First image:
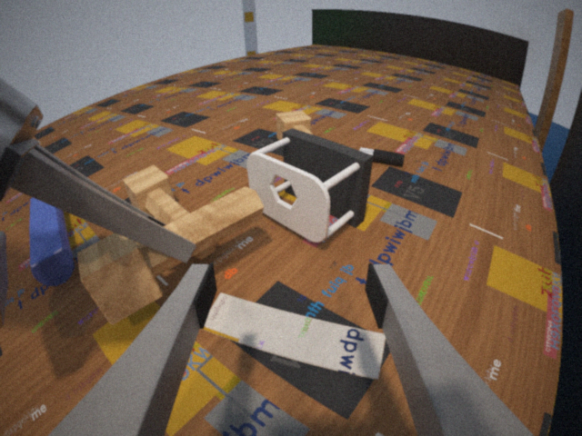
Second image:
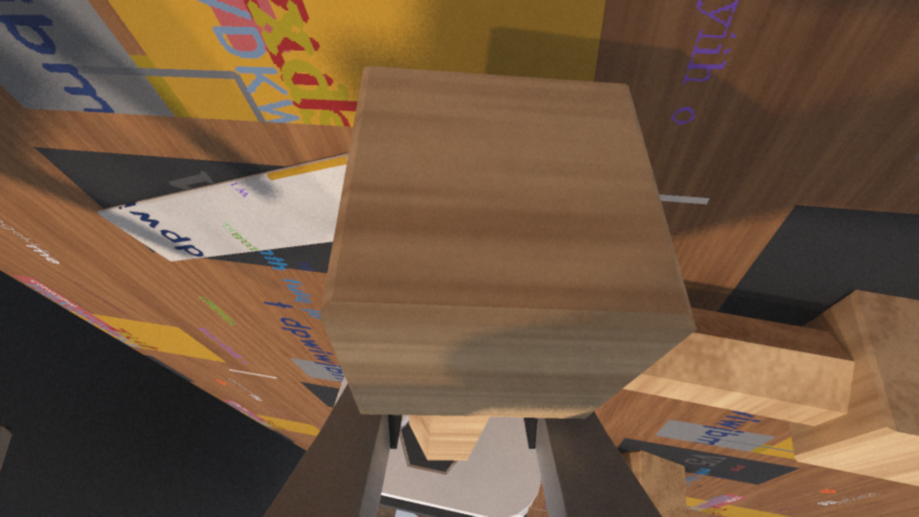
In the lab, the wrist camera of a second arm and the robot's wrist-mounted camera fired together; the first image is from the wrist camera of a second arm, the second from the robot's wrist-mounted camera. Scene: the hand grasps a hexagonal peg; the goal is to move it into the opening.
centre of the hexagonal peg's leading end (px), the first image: (254, 201)
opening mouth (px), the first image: (283, 192)
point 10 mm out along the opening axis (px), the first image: (272, 198)
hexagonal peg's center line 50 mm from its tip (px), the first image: (188, 235)
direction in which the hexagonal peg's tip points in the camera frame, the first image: [0.74, -0.43, 0.51]
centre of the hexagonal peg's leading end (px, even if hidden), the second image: (447, 425)
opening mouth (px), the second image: (434, 435)
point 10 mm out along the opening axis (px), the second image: (433, 428)
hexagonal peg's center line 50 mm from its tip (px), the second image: (459, 374)
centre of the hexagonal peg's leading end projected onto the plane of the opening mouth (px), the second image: (449, 440)
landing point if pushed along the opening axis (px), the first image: (277, 188)
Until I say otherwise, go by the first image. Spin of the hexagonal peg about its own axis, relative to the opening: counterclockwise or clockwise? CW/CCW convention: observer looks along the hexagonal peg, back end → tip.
counterclockwise
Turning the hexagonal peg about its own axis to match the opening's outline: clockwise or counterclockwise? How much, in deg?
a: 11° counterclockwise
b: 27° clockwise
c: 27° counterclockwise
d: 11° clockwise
d
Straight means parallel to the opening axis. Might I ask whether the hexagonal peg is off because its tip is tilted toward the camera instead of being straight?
Yes
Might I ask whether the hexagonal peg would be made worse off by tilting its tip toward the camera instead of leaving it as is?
Yes
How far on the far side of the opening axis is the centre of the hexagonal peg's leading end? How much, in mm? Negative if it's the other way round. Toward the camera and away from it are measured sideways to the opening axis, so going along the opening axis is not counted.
+3.7
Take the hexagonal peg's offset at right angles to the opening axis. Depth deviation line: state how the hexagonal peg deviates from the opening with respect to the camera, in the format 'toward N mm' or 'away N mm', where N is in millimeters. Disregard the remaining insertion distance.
away 3.7 mm
